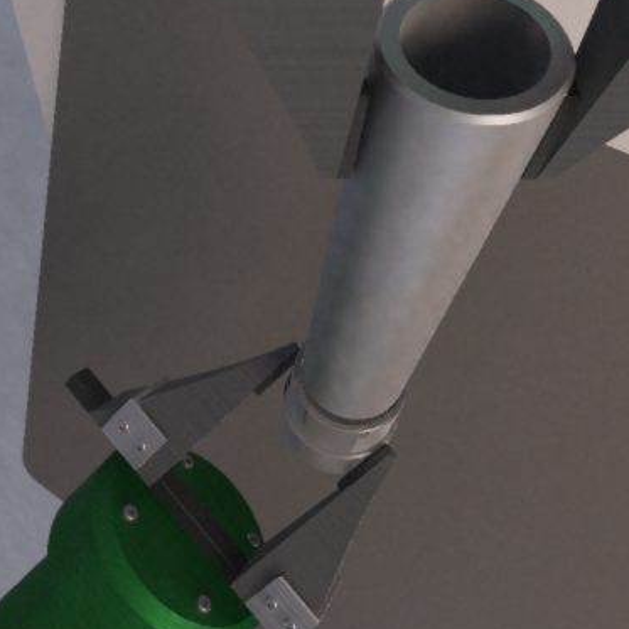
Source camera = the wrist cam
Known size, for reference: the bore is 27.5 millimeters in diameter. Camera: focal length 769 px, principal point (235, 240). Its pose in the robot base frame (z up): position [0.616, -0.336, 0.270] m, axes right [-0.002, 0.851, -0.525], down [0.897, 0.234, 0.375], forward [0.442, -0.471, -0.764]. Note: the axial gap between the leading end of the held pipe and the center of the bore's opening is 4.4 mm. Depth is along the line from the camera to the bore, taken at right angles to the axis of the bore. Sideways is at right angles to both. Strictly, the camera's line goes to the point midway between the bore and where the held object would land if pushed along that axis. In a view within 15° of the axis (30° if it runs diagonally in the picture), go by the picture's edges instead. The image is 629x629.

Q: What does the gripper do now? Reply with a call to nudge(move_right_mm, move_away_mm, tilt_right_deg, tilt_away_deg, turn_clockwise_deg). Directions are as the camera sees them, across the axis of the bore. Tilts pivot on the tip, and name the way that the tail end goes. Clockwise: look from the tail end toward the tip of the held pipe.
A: nudge(0.0, 0.0, 0, 0, 0)
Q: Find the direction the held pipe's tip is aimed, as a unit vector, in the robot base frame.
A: [0.84, -0.29, -0.46]
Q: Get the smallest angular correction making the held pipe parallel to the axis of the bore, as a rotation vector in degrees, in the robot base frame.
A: [0, 0, 0]
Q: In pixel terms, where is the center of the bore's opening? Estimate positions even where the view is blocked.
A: (350, 375)
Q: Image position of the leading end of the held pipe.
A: (353, 369)
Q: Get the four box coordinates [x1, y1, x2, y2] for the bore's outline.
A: [300, 328, 401, 425]
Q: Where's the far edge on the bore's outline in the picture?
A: (366, 332)
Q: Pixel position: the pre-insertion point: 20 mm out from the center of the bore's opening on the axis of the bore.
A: (361, 346)
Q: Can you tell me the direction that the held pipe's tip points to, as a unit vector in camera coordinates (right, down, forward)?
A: [-0.01, 0.52, 0.86]
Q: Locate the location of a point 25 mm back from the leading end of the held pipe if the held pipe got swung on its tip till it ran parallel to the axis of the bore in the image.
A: (367, 330)
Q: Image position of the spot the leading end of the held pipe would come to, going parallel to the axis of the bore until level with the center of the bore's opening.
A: (350, 375)
